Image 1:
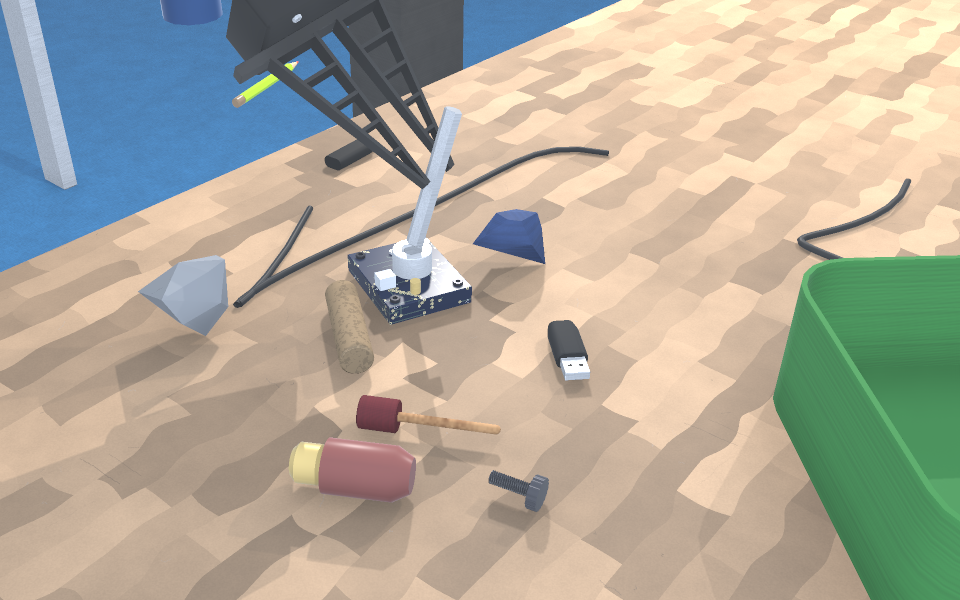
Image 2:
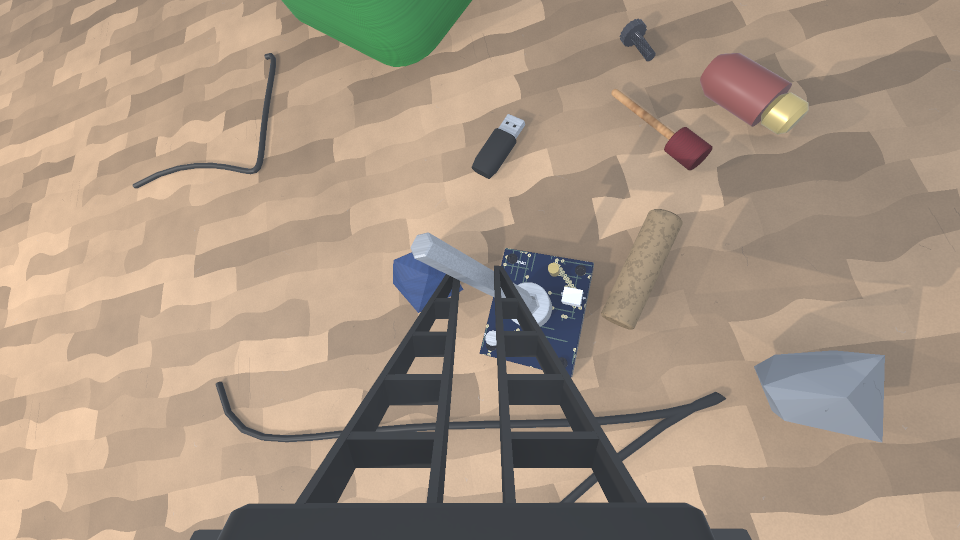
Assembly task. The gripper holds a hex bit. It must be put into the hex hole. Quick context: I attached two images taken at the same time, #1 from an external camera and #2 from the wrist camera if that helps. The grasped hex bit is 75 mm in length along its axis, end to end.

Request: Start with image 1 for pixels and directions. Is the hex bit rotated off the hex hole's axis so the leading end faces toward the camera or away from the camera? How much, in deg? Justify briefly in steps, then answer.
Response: If it were straight, the hex bit would be seen about 59° from end-on
It's seen about 66° from end-on
Its top leans 66 - 59 = 7° away from the camera, so its leading end points toward the camera
=> Toward, 7 degrees
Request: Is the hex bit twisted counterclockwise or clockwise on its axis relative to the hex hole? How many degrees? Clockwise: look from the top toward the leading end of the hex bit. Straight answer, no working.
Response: Counterclockwise, 14 degrees
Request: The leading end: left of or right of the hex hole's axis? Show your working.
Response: Leading end at (414, 243), hex hole at (412, 248)
Gap along the axis ≈ 3.4 mm
Pushed straight in, it lands at (414, 248)
Its miss has a component of 2.5 px right
Scale that way ≈ 1.89 px/mm
Offset = 2.5 / 1.89 = 1.3 mm
=> Right
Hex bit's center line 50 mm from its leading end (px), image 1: (439, 156)
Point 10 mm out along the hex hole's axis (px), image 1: (411, 232)
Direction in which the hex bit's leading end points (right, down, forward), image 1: [-0.29, 0.85, 0.43]
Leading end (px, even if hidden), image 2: (523, 300)
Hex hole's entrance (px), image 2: (527, 303)
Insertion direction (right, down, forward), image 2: [0.27, 0.26, 0.93]
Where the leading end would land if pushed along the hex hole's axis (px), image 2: (525, 301)
